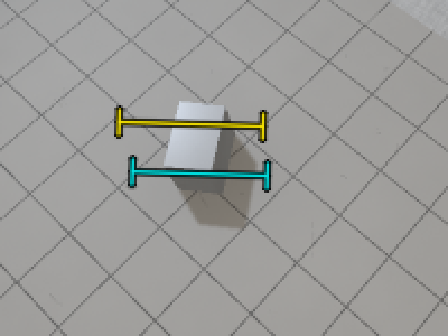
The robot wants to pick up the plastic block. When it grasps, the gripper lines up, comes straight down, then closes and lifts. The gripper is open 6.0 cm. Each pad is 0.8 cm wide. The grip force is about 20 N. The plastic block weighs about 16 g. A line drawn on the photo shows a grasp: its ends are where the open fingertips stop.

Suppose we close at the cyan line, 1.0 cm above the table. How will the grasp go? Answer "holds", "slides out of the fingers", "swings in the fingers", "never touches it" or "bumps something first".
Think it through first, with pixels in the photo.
Open fingertips: (132, 171) and (267, 175)
Way in: clear.
The fingers overlap it by 1.8 cm from their tips.
Width at the pads: 2.0 cm
Once gripped, the pads press on it head-on.
Weight: about 16 g
Center of mass: (201, 148), 1.0 cm horizontally from the middle of where it's gripped
The pads can hold that.
Answer: holds
